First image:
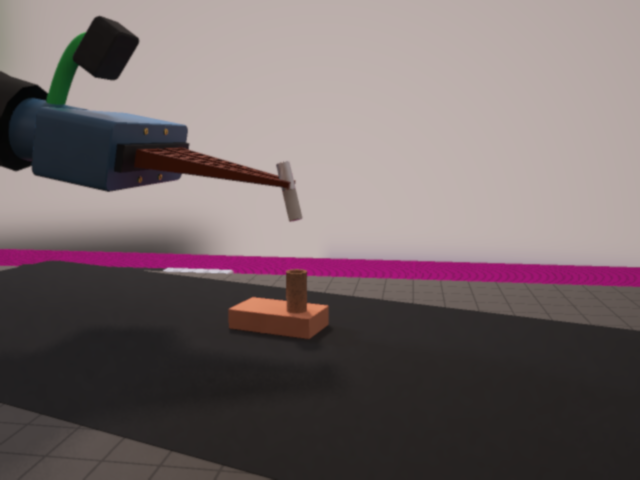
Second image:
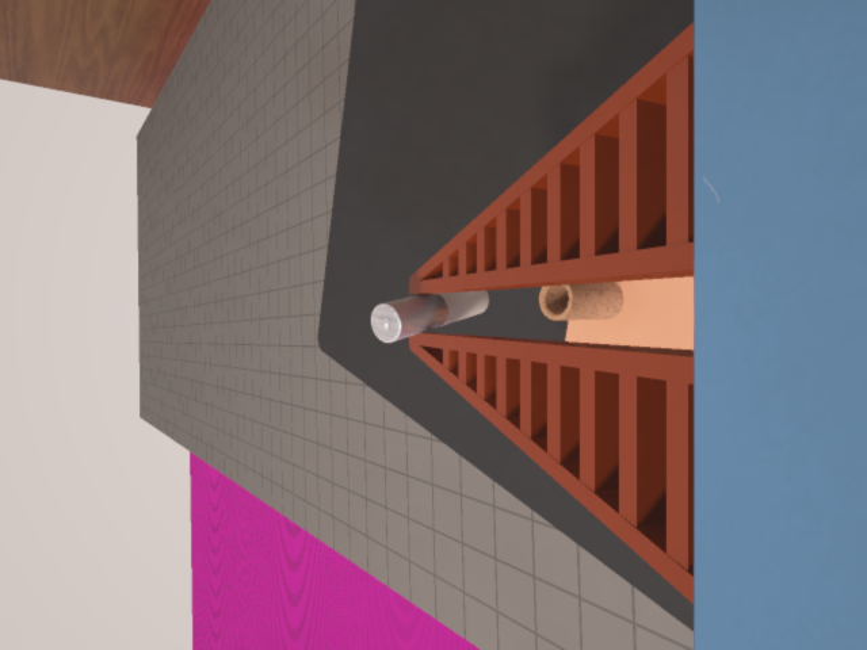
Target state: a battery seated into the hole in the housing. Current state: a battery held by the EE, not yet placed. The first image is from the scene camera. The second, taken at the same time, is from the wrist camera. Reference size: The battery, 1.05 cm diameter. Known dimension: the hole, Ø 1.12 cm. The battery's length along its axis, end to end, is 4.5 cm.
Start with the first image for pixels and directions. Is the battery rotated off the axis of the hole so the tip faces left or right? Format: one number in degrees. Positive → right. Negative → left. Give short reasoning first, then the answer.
Tip at [295, 220]
30 mm back along its center line: [286, 181]
If it were straight, that would be at [295, 179]
The difference has a component of 8.9 px left
At about 1.35 px/mm, that's 8.9 / 1.35 = 6.6 mm
Its rear end leans asin(6.6 / 30) = 13° that way, so its tip points right
=> 13
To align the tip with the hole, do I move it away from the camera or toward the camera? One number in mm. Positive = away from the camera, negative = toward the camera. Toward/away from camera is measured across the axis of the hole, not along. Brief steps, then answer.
The first image: tip at [295, 220], hole at [296, 271]
The second image: tip at [475, 298], hole at [555, 298]
Let g be the gap along the axis, d the offset away from the first image's camera, and s the offset to the right in the first image
s ≈ -0.1 mm
In the first image it looks 37.9 mm out along the axis: 0.98 g + 0.21 d = 37.9
In the second image it looks 0.1 mm across the axis (down is positive): 0.97 d + 0.26 s = 0.1
Solving: g = 38.6 mm, d = 0.1 mm
=> -0.1
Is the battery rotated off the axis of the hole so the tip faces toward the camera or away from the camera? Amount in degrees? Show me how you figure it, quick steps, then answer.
If it were straight, the battery would be seen about 82° from end-on
It's seen about 96° from end-on
Its rear end leans 96 - 82 = 14° away from the camera, so its tip points toward the camera
=> toward, 14 degrees
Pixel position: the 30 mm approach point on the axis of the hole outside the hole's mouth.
[296, 231]
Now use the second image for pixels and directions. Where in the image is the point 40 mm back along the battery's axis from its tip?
[394, 320]
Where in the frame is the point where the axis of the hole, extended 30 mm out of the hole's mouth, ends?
[495, 298]
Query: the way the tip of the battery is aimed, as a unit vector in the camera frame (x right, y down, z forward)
[0.61, -0.17, 0.77]
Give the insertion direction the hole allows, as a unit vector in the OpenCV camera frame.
[0.81, -0.01, 0.59]
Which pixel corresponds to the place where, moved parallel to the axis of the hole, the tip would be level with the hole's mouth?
[555, 299]
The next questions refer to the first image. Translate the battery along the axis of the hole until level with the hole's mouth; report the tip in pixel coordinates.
[296, 271]
